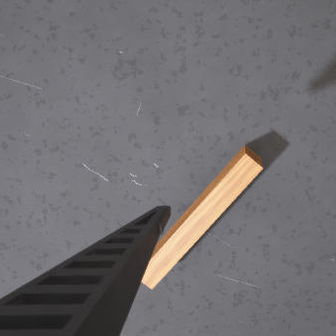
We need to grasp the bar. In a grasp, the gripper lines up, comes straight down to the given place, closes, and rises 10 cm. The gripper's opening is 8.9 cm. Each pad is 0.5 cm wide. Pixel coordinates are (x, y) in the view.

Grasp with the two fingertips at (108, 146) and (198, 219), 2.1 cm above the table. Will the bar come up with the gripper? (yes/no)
no
